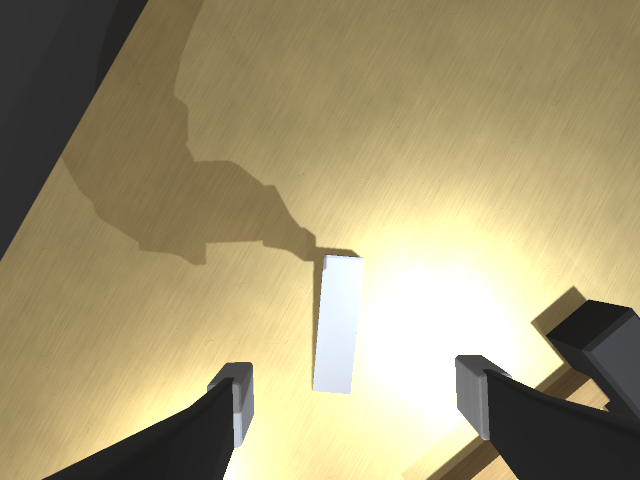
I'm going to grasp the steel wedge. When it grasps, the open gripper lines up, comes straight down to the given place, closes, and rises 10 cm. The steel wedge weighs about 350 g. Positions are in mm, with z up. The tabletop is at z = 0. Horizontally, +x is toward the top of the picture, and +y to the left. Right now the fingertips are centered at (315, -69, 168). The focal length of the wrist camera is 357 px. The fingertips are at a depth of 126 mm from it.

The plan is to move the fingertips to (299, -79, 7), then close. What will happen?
It's held firmly, and lifts cleanly.

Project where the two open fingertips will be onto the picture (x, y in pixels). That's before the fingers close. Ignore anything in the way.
(303, 328) and (392, 325)

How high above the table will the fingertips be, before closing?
7 mm

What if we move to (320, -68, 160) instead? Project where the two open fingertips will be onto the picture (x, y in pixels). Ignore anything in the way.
(254, 366) and (443, 360)

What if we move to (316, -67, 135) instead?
(261, 357) and (421, 352)

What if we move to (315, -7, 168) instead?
(78, 388) and (278, 382)
